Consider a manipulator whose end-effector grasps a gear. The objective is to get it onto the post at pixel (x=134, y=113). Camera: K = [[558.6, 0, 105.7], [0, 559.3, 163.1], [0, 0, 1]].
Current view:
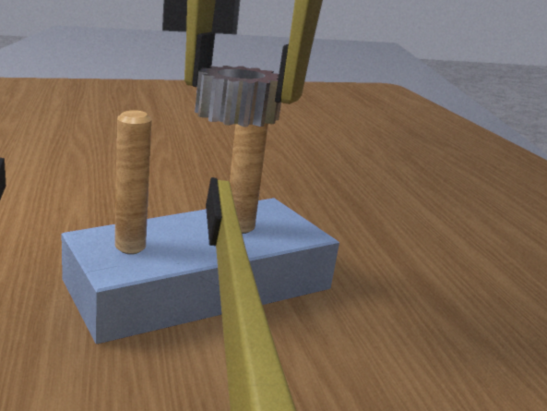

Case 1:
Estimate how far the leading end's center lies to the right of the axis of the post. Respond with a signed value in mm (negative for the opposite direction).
32.9
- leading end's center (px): (236, 114)
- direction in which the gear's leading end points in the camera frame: [-0.04, 0.93, 0.36]
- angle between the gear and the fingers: 1°
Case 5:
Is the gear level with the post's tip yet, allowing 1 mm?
no
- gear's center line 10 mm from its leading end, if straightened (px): (239, 83)
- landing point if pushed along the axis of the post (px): (235, 125)
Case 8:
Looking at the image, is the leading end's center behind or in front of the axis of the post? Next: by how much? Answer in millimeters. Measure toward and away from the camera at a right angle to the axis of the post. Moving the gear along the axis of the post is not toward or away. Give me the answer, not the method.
in front, 6.2 mm
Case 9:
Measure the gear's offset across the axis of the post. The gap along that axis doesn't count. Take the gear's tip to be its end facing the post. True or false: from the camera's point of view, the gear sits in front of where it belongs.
True
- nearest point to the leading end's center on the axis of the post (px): (135, 103)
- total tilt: 2°
